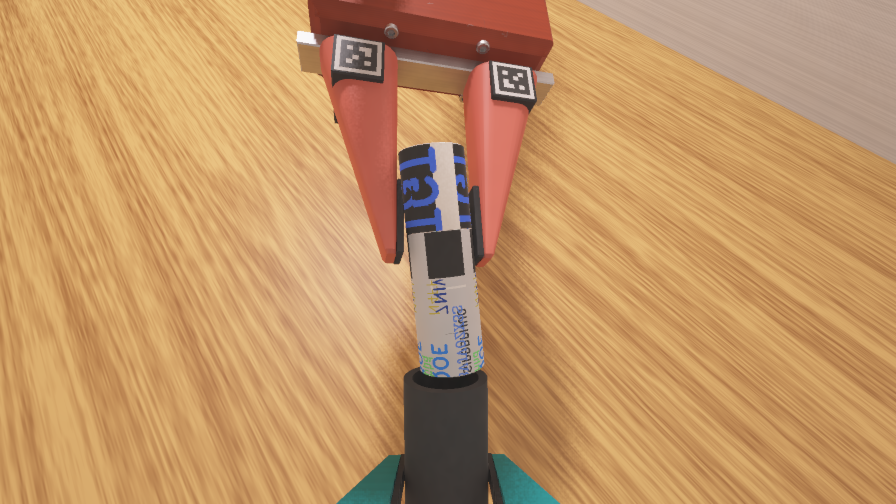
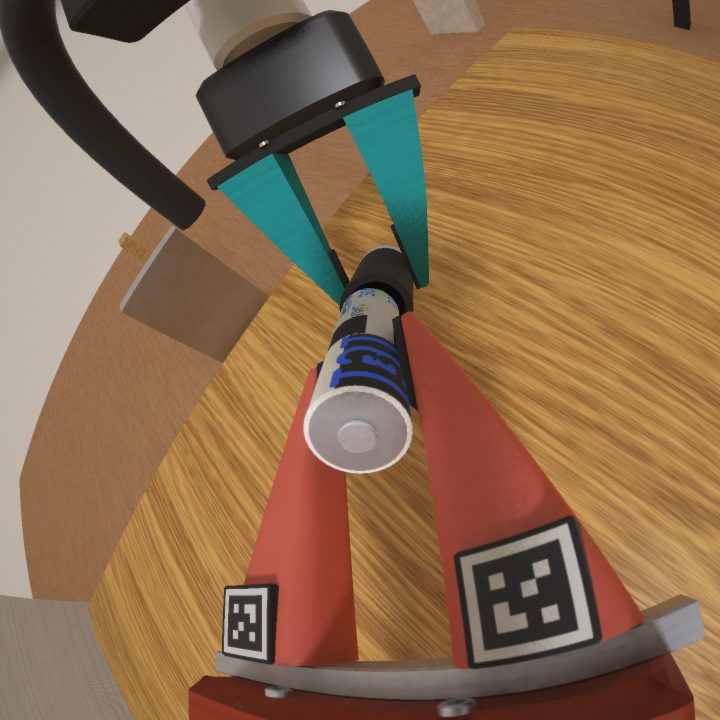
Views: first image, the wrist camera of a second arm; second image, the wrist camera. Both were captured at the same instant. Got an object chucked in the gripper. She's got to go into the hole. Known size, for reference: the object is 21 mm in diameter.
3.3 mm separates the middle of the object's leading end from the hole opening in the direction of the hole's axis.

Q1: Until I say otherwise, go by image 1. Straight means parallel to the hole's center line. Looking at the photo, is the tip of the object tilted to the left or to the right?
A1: To the right.

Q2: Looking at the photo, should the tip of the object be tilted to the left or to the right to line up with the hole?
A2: To the left.
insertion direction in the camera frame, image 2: [0.13, -0.47, 0.87]
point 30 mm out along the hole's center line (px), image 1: [444, 284]

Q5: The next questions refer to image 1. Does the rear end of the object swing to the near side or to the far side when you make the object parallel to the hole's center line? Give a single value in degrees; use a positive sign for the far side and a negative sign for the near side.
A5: 1

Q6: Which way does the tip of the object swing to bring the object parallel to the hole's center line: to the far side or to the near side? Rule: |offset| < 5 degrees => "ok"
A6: ok
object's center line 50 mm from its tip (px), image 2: [363, 383]
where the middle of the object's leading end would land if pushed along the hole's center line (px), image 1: [452, 376]
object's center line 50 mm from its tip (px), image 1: [437, 213]
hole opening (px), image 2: [376, 309]

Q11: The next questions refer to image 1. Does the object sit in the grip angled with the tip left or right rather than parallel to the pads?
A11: right
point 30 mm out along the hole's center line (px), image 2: [366, 345]
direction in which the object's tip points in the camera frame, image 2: [0.06, -0.43, 0.90]
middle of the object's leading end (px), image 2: [370, 316]
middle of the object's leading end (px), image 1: [452, 366]
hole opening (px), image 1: [445, 376]
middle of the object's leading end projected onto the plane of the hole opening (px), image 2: [371, 312]

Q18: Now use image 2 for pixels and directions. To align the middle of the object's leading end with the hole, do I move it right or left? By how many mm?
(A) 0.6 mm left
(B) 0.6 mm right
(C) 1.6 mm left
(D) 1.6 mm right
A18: D
